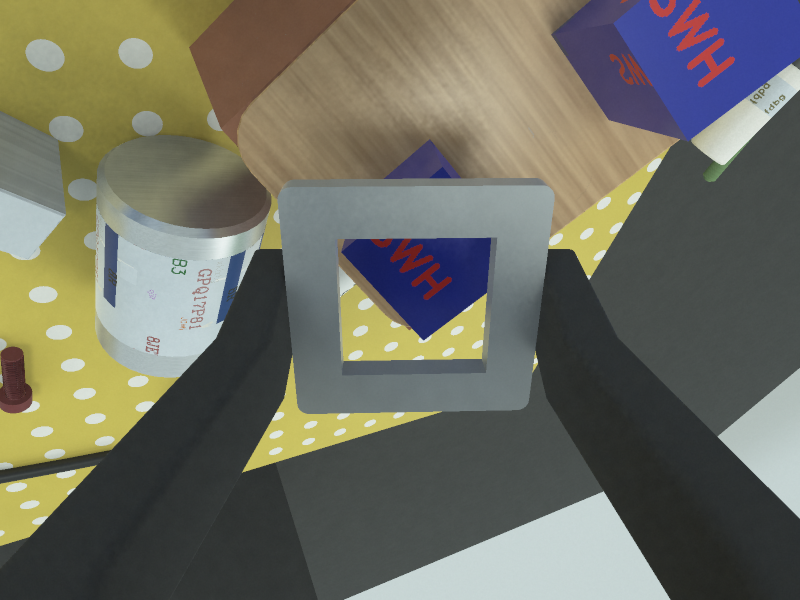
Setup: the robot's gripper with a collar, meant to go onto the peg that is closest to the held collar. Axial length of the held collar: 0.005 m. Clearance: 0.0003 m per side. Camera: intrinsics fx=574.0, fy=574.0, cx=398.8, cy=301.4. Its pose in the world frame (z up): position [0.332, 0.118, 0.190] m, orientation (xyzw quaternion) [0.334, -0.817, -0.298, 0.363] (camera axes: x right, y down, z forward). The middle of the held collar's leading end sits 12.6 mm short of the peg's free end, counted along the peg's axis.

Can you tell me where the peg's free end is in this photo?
(432, 259)

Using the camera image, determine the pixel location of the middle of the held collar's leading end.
(413, 297)

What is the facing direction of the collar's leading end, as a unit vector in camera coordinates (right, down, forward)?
[-0.03, -0.45, 0.89]

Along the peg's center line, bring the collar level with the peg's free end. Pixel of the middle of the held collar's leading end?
(411, 272)

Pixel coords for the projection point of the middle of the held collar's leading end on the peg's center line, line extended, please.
(436, 282)

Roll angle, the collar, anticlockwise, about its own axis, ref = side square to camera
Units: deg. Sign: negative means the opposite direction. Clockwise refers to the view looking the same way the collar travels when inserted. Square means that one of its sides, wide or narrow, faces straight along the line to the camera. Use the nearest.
-7

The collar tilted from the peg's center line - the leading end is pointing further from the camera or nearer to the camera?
Nearer

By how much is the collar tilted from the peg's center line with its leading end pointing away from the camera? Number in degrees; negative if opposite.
-4

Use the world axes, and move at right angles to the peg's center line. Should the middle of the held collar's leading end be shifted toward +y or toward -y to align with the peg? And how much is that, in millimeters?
-y, 5 mm

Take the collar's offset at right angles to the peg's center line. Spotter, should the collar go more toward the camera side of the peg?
Yes

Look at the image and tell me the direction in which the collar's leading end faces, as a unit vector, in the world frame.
[-0.54, -0.03, -0.84]

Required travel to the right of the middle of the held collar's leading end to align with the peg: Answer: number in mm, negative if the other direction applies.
4

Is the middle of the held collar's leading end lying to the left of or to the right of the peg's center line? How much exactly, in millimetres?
Left, 4 mm

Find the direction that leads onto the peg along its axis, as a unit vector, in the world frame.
[-0.60, 0.00, -0.80]

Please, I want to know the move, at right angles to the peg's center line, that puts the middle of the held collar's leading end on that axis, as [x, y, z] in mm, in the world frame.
[-0.3, -4.7, 0.3]
